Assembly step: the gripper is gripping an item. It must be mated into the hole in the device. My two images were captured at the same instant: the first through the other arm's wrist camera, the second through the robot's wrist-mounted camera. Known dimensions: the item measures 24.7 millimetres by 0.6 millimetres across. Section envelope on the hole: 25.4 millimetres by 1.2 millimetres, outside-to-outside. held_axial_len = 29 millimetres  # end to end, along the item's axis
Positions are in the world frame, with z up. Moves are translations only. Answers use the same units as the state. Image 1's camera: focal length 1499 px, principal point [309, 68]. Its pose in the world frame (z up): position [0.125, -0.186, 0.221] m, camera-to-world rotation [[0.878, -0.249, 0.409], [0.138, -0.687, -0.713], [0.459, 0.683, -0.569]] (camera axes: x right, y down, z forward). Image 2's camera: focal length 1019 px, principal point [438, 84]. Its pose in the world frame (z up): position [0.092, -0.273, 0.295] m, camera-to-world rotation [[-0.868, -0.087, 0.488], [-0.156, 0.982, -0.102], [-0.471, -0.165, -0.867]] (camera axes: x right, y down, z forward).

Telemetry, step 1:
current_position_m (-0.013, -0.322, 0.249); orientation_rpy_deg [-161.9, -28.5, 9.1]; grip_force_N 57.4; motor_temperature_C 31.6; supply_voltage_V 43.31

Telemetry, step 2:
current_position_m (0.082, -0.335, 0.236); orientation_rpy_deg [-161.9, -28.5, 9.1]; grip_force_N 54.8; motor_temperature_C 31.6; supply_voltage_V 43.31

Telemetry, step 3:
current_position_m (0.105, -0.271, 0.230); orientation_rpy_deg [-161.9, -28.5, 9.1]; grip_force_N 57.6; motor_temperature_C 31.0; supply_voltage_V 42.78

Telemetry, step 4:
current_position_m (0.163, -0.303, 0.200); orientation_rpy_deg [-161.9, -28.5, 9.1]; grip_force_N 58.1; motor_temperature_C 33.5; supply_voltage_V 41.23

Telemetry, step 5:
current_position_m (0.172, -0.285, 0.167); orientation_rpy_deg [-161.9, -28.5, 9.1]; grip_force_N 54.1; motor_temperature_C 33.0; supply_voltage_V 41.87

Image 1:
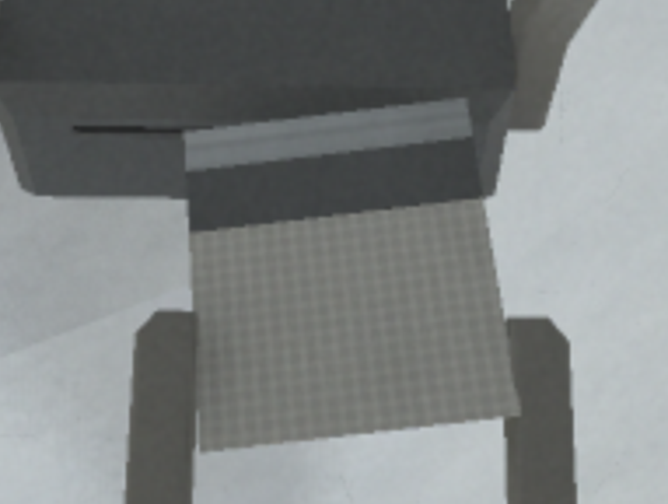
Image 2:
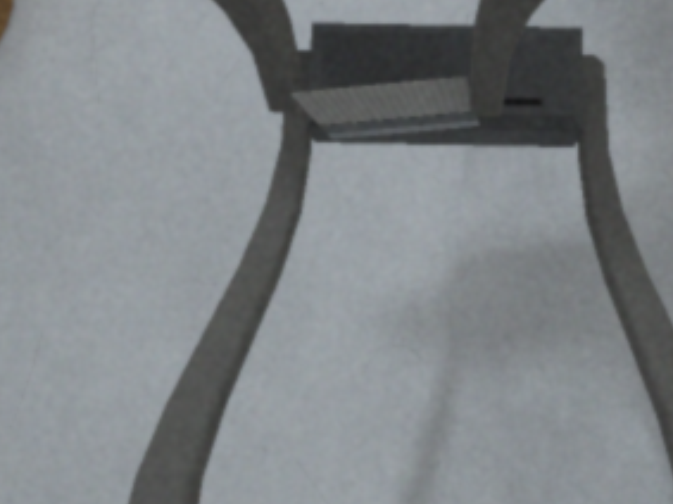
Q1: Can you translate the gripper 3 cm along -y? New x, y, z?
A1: (0.172, -0.315, 0.167)
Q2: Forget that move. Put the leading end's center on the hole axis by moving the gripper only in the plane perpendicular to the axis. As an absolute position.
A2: (0.164, -0.292, 0.162)
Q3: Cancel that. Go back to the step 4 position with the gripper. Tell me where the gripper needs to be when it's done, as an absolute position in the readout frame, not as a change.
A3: (0.163, -0.303, 0.200)
